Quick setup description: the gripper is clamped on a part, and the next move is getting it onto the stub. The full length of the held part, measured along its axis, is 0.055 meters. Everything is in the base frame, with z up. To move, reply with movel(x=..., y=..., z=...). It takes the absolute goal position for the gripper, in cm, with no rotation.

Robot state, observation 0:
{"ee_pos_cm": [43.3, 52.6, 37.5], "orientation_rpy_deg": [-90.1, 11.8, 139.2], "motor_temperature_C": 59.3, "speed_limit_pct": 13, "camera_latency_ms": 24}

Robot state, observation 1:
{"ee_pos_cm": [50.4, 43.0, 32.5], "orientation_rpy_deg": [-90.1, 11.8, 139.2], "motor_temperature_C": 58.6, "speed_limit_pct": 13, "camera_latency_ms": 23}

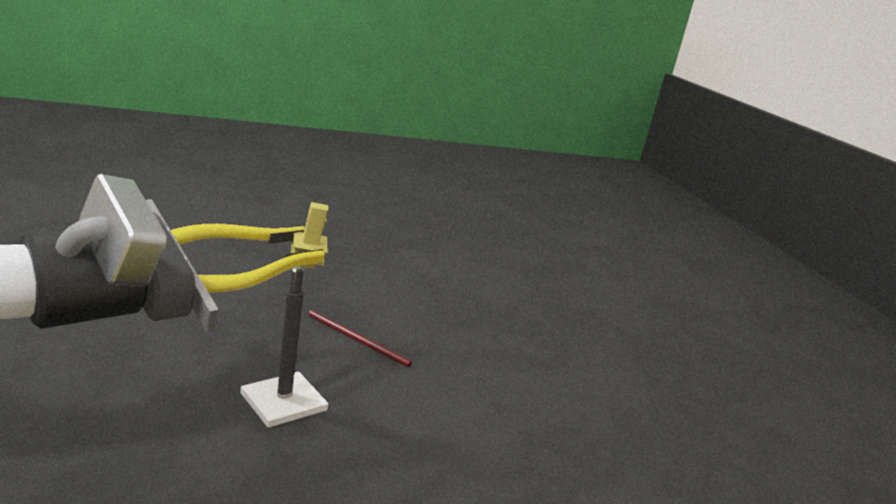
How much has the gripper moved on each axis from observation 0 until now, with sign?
[7.1, -9.6, -5.0]
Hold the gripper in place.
movel(x=50.4, y=43.0, z=32.5)
